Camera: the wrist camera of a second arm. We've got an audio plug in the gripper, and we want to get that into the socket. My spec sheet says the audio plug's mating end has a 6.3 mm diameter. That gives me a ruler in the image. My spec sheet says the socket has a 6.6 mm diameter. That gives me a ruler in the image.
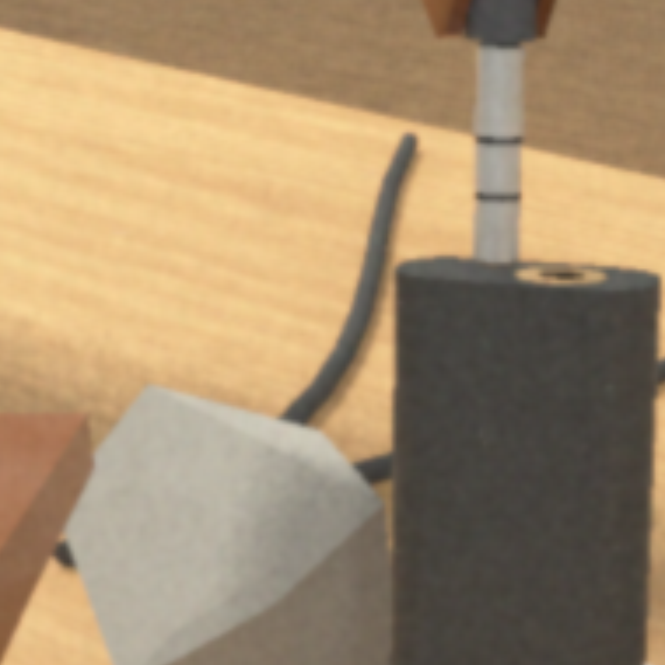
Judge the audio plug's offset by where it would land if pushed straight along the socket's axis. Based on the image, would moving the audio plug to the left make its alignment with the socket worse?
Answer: Yes
